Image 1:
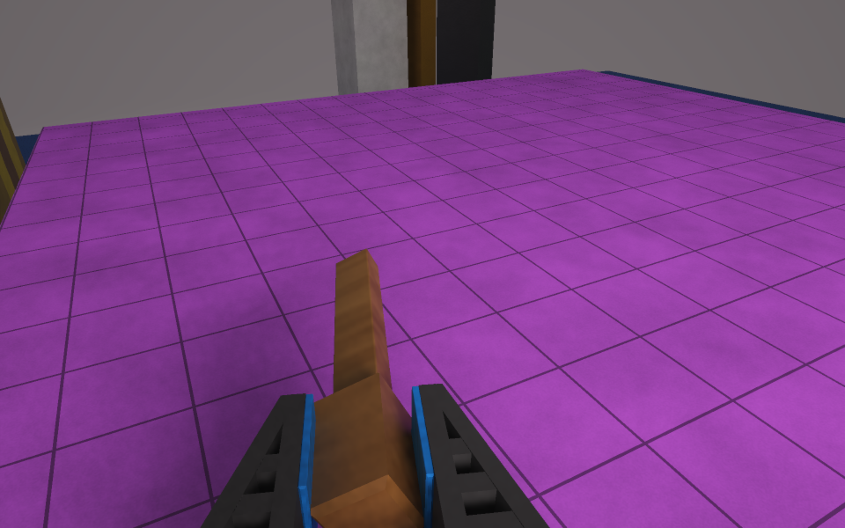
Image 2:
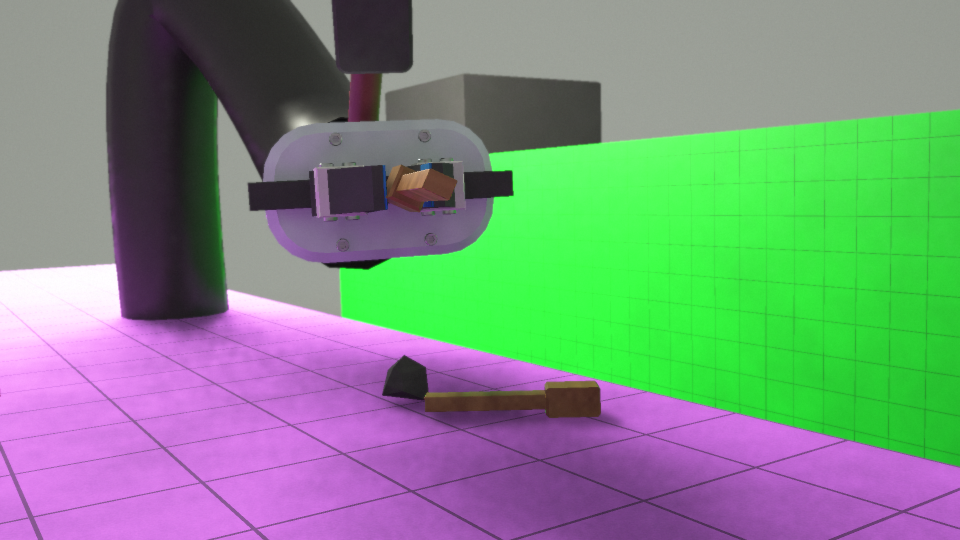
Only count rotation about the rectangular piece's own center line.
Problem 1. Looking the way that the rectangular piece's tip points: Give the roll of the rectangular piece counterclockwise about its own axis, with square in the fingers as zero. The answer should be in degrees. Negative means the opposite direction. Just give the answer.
+26.8
